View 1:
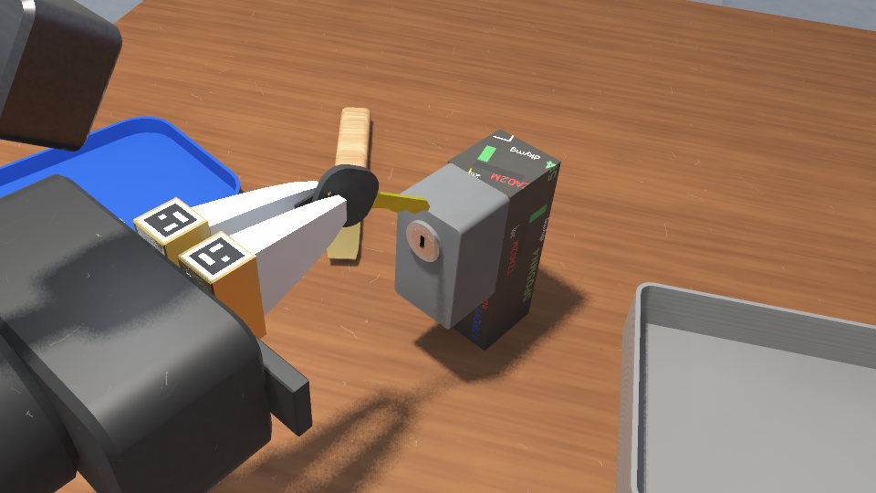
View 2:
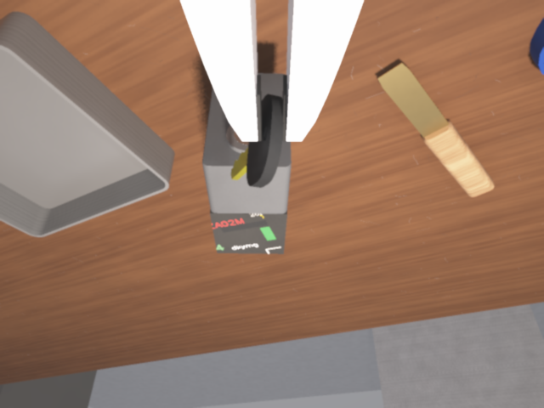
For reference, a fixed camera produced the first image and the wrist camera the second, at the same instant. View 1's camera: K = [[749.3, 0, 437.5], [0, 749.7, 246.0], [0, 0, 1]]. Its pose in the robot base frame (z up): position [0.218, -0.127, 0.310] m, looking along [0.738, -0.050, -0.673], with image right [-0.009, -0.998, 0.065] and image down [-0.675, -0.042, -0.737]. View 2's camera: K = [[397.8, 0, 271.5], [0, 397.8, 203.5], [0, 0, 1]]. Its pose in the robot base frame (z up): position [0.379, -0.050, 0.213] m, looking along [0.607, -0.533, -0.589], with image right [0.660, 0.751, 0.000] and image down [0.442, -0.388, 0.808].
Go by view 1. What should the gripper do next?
Tilt the grasped key's back end 29.4 degrees down in the image and 12.6 degrees away from the camera, pivoting on its tip. Move the grasped key 11.1 mm down in the image and 23.1 mm away from the camera. Then push it straight in.
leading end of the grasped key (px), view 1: (427, 207)
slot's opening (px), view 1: (422, 242)
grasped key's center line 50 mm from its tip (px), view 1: (324, 193)
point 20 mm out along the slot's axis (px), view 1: (390, 264)
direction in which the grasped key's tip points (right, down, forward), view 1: [0.75, 0.07, 0.66]
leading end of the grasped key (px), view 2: (233, 172)
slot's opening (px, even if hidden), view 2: (249, 134)
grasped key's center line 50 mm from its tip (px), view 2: (273, 132)
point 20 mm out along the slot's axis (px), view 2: (248, 96)
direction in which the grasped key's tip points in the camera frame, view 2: [-0.30, 0.14, 0.94]
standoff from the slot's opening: 4.0 mm
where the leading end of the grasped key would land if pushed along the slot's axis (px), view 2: (234, 179)
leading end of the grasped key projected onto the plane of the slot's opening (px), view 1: (434, 203)

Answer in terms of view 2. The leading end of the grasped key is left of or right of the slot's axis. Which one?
left

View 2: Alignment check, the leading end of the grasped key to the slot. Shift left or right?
right
